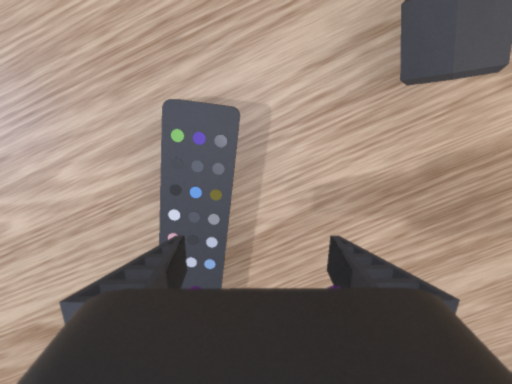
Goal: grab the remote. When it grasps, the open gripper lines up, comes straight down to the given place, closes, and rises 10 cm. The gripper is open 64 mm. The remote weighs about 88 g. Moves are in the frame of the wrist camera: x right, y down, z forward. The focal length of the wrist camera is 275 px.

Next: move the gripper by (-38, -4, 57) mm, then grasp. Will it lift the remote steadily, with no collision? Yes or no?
Yes
